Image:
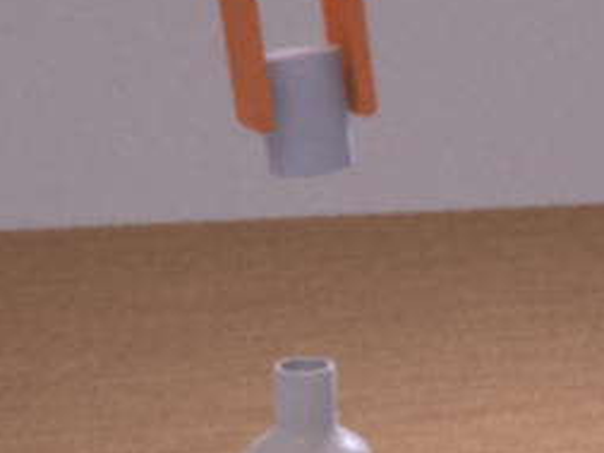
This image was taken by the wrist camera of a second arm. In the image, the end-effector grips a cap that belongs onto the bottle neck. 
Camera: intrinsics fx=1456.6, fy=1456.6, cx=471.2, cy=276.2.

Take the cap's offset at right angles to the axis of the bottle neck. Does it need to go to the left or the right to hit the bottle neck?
left
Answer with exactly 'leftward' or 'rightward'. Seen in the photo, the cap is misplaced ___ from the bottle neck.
rightward
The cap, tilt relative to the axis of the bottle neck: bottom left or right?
Right
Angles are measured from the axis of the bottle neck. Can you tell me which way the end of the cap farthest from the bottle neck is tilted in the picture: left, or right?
Left
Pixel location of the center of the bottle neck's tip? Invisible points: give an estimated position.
[304, 364]
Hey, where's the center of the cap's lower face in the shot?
[312, 169]
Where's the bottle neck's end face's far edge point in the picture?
[304, 356]
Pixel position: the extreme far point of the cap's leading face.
[312, 161]
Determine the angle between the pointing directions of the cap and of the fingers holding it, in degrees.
0 degrees
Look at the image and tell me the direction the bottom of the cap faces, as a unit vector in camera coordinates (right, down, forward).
[0.11, 0.96, 0.26]
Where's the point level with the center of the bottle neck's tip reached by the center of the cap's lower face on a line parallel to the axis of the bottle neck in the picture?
[317, 363]
